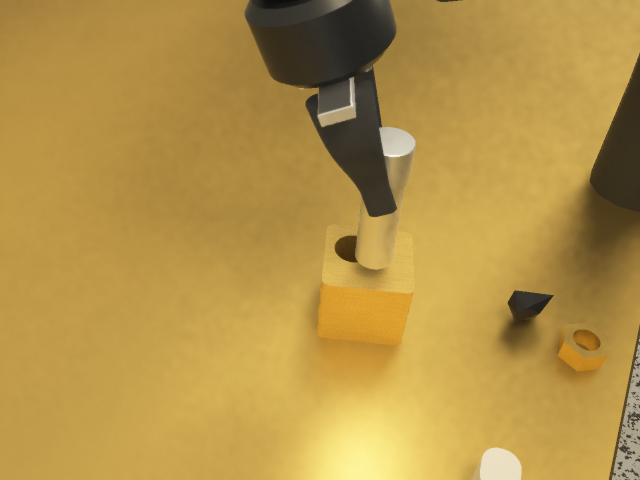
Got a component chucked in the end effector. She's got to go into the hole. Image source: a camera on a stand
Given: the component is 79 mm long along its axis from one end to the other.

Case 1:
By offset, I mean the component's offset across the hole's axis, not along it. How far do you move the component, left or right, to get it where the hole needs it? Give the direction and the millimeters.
12.2 mm left
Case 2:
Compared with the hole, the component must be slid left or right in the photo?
Left
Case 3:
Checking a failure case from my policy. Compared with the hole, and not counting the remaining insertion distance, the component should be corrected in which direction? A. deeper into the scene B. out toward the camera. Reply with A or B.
A
